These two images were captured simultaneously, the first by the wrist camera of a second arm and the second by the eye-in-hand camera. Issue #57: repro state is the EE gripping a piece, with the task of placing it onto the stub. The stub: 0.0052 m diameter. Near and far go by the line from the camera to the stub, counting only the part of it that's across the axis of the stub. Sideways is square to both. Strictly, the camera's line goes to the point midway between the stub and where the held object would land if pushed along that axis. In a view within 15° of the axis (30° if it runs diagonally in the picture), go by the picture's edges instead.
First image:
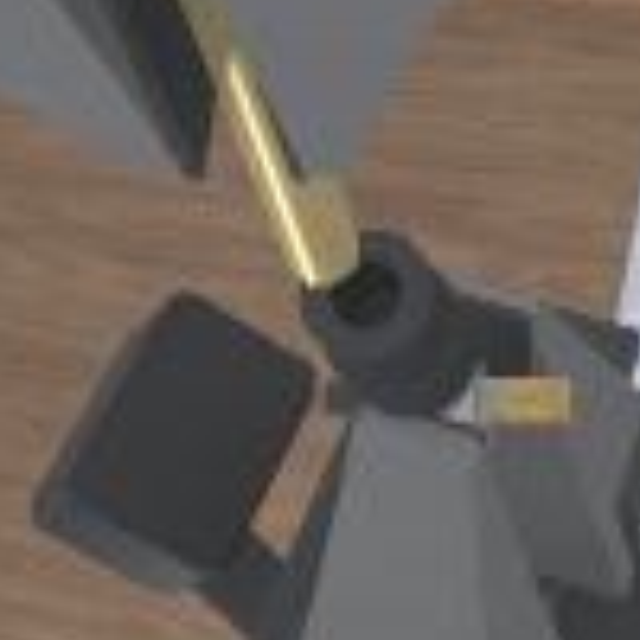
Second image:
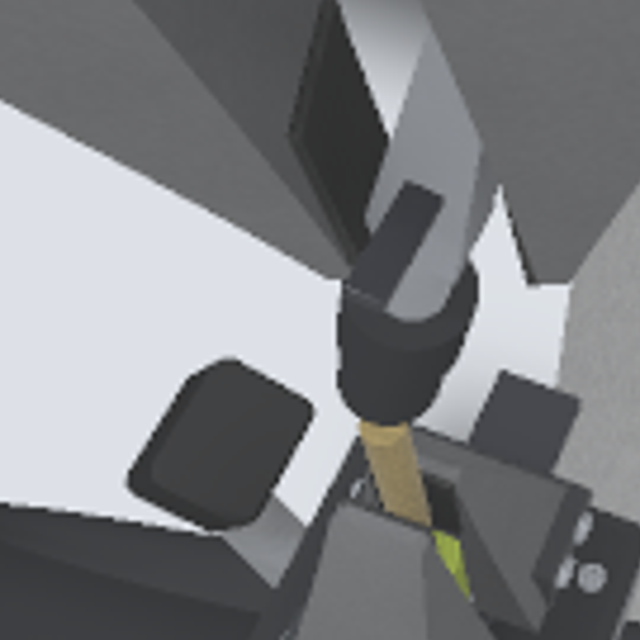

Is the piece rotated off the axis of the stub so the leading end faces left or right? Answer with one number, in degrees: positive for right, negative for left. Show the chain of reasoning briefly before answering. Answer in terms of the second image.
Leading end at (389, 378)
50 mm back along its center line: (449, 134)
If it were straight, that would be at (322, 109)
The difference has a component of 115.7 px right
At about 14.16 px/mm, that's 115.7 / 14.16 = 8.2 mm
Its back end leans asin(8.2 / 50) = 9° that way, so its leading end points left
Answer: -9

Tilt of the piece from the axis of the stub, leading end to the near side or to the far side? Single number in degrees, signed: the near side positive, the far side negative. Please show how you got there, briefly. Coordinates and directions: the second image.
Leading end at (389, 378)
50 mm back along its center line: (449, 134)
If it were straight, that would be at (322, 109)
The difference has a component of 47.3 px to the near side
At about 11.41 px/mm, that's 47.3 / 11.41 = 4.1 mm
Its back end leans asin(4.1 / 50) = 5° that way, so its leading end points to the far side
Answer: -5

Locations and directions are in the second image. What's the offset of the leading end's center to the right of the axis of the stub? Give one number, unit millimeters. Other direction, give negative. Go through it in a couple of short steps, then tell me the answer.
Leading end at (389, 378), stub at (382, 423)
Gap along the axis ≈ 9.5 mm
Pushed straight on, it lands at (398, 412)
Its miss has a component of 17.5 px right
Scale that way ≈ 9.46 px/mm
Offset = 17.5 / 9.46 = 1.8 mm
Answer: 1.8

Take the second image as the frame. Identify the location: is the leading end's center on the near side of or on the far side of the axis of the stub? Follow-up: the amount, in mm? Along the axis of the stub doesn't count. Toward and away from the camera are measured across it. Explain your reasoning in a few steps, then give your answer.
Leading end at (389, 378), stub at (382, 423)
Gap along the axis ≈ 9.5 mm
Pushed straight on, it lands at (398, 412)
Its miss has a component of 6.5 px to the far side
Scale that way ≈ 8.4 px/mm
Offset = 6.5 / 8.4 = 0.8 mm
Answer: Far side, 0.8 mm
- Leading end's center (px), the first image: (366, 293)
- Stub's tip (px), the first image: (323, 252)
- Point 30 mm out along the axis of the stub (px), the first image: (376, 397)
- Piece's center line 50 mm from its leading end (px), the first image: (455, 404)
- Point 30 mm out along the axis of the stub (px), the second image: (349, 304)
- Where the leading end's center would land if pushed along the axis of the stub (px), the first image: (348, 241)

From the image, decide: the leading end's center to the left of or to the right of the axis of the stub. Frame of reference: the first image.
Right

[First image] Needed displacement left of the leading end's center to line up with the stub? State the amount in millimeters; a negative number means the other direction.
2.0
